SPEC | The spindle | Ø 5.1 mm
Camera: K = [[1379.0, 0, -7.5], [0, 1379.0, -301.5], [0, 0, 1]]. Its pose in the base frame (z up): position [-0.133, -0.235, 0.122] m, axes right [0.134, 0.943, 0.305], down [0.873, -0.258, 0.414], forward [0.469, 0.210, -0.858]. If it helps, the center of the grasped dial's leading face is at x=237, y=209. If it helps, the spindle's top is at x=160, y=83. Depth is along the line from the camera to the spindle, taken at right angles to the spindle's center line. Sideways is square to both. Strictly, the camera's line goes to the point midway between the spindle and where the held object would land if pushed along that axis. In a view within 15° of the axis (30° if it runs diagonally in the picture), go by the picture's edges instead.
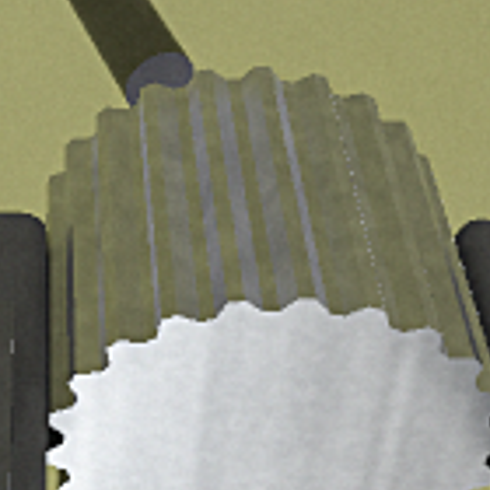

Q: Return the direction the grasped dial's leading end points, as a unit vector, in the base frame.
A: [-0.02, 0.34, -0.94]

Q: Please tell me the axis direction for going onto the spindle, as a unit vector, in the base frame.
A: [0.00, 0.00, -1.00]

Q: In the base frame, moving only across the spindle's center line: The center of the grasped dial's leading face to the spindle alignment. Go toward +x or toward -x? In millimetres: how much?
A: 0.1 mm -x

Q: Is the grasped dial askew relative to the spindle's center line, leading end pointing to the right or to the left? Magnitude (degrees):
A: 19° right

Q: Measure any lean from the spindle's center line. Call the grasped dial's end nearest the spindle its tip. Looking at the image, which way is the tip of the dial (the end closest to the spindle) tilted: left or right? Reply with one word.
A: right
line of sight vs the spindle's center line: 48°
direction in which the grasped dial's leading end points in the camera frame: [0.03, -0.49, 0.87]
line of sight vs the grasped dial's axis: 50°
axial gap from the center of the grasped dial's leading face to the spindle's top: 11.4 mm
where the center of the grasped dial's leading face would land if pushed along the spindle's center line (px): x=160, y=84
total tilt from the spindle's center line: 20°
